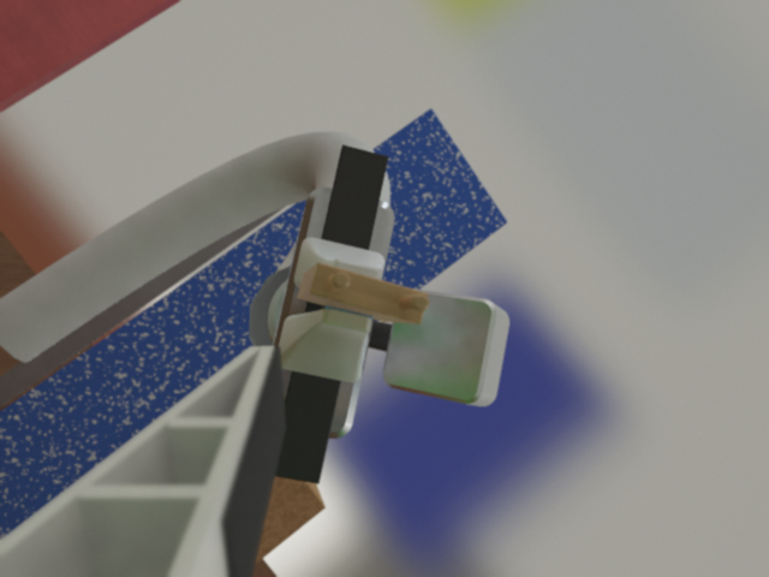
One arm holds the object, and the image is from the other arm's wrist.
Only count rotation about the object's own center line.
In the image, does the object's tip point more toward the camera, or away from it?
toward
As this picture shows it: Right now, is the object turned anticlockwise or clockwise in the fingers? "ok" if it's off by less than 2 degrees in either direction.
clockwise
